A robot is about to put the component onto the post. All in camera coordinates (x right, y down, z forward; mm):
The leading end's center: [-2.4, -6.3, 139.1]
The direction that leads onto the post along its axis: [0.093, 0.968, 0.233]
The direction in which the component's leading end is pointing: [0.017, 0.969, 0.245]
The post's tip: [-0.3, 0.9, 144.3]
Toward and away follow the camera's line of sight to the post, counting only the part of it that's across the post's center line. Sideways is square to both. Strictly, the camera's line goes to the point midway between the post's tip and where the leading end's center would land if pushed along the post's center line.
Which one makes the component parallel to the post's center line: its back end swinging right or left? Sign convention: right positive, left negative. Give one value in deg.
-4
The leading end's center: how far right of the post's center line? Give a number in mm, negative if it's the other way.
-1.4
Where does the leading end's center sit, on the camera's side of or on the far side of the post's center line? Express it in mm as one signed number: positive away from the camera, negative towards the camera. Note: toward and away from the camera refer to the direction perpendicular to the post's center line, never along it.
-3.3
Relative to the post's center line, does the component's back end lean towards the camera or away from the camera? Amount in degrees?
1 deg towards
